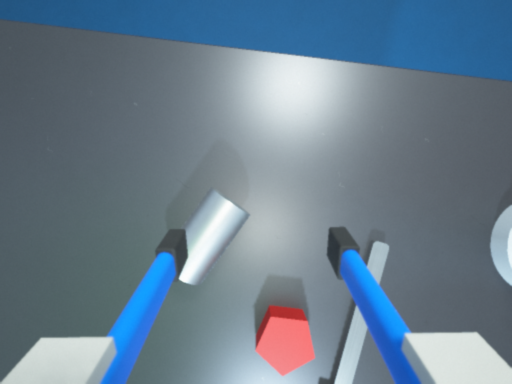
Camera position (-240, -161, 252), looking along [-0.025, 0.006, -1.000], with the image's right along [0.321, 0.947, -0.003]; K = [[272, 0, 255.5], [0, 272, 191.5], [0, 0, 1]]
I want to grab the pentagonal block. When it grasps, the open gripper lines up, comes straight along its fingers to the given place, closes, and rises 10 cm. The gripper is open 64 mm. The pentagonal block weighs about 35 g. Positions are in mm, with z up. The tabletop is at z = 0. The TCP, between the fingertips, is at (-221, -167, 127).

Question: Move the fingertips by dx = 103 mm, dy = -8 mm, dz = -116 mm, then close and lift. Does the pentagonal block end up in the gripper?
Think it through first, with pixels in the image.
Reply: Open fingertips: (249, 337) and (323, 336)
Their height above the table: 11 mm
Way in: clear.
The fingers overlap it by 17 mm from their tips.
Width at the pads: 48 mm
Once gripped, the pads press on it head-on.
Weight: about 35 g
Center of mass: (284, 337)
The pads can hold that.
Answer: Yes

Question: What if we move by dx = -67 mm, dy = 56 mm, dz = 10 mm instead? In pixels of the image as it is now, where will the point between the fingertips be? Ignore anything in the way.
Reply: (330, 56)

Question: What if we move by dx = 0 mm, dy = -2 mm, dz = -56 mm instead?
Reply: (253, 230)

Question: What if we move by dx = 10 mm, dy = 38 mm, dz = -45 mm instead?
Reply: (319, 226)
